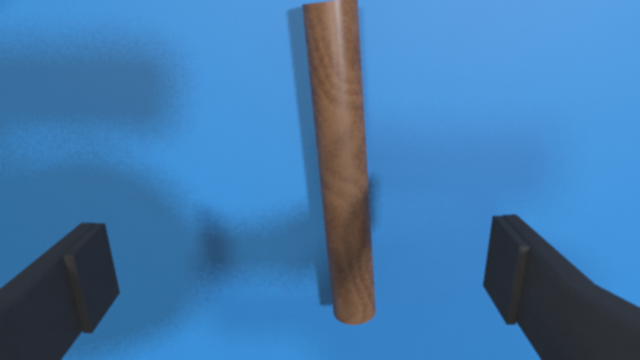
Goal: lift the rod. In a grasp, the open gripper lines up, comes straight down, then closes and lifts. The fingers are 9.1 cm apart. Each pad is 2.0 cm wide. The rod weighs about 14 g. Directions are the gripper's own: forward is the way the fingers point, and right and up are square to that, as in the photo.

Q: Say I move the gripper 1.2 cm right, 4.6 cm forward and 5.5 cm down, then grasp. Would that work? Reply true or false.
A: true

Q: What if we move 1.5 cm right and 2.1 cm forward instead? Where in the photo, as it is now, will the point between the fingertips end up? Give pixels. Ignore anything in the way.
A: (355, 216)
